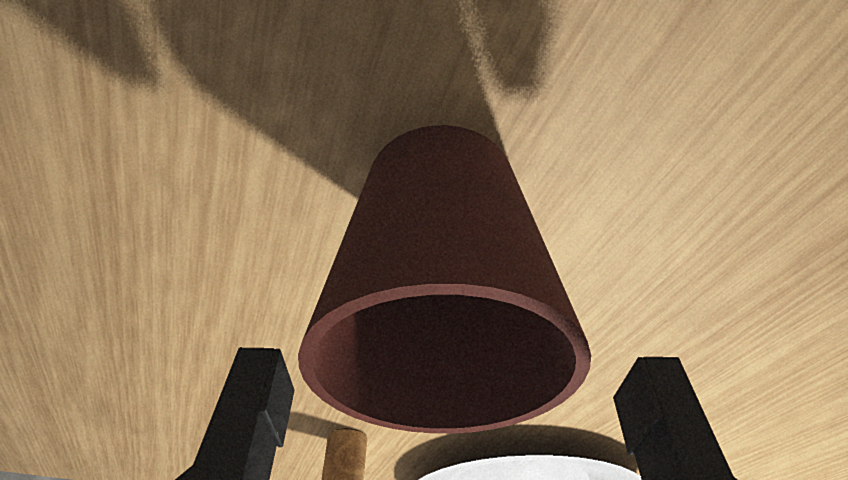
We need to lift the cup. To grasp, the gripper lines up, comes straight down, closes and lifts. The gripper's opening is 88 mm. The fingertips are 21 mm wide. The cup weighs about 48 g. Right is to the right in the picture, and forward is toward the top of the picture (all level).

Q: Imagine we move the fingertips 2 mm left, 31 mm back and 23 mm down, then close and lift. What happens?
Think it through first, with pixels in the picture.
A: Open fingertips: (313, 354) and (573, 359)
Their height above the table: 45 mm
Way in: clear.
The fingers overlap it by 27 mm from their tips.
They meet a corner or a slope.
That's too steep for friction to hold.
Answer: It slips out as the fingers close.
